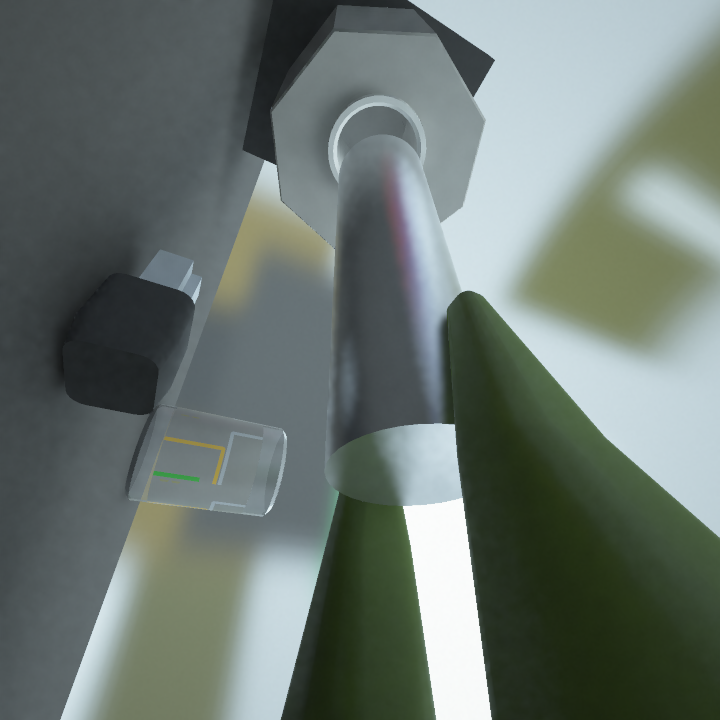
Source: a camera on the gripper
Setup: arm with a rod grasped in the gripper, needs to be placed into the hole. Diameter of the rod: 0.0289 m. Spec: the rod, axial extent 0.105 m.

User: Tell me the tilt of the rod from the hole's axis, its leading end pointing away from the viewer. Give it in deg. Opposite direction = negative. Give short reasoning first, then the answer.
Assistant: If it were straight, the rod would be seen about 23° from end-on
It's seen about 23° from end-on
Its rear end leans 23 - 23 = 0°
=> 0
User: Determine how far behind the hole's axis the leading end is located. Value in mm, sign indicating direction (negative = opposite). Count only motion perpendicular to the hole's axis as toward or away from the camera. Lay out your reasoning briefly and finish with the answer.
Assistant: Leading end at (380, 181), hole at (377, 154)
Gap along the axis ≈ 24.6 mm
Pushed straight in, it lands at (377, 154)
Its miss has a component of 0.1 px toward the viewer
Scale that way ≈ 2.77 px/mm
Offset = 0.1 / 2.77 = 0.0 mm
=> 0.0
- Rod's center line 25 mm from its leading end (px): (385, 217)
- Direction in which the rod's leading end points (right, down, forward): [-0.02, -0.75, 0.66]
